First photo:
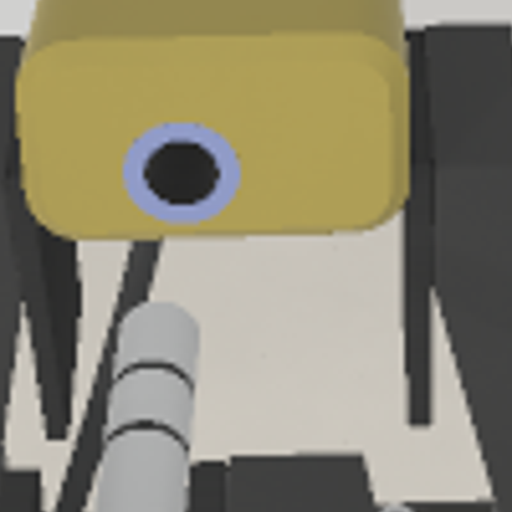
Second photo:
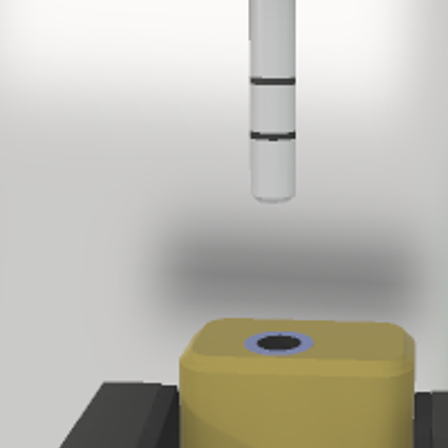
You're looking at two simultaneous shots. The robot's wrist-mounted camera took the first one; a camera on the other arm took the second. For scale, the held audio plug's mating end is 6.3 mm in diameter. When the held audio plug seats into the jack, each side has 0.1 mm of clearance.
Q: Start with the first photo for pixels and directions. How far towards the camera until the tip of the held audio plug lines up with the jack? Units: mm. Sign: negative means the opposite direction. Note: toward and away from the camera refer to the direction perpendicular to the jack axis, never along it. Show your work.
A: The first photo: leading end at [160, 328], jack at [181, 173]
The second photo: leading end at [273, 200], jack at [279, 343]
Let g be the gap along the axis, d the offset away from the first photo's camera, and s the offset to the right in the first photo
s ≈ -0.4 mm
In the first photo it looks 12.4 mm out along the axis: 0.5 g + 0.87 d = 12.4
In the second photo it looks 20.1 mm out along the axis: 0.94 g - 0.33 d - 0.09 s = 20.1
Solving: g = 21.9 mm, d = 1.7 mm
Final answer: 1.7
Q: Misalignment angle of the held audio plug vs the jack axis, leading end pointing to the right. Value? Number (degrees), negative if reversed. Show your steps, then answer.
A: Leading end at [160, 328]
20 mm back along its center line: [142, 486]
If it were straight, that would be at [143, 486]
The difference has a component of 1.1 px to the left
At about 14.09 px/mm, that's 1.1 / 14.09 = 0.1 mm
Its tail end leans asin(0.1 / 20) = 0° that way
Final answer: 0
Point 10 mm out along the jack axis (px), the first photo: [175, 232]
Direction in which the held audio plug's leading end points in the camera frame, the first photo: [-0.04, -0.43, 0.90]
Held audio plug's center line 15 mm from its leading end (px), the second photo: [272, 94]
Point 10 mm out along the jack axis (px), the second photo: [279, 278]
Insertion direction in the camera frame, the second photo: [-0.03, 0.98, 0.20]
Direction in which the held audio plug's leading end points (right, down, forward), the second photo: [-0.02, 0.98, 0.20]
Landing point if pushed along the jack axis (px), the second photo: [273, 346]
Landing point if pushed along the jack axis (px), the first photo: [175, 188]
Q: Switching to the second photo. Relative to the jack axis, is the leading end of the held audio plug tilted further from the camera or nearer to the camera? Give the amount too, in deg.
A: 0°
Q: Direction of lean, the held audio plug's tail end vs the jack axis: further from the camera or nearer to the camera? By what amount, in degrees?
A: 0°
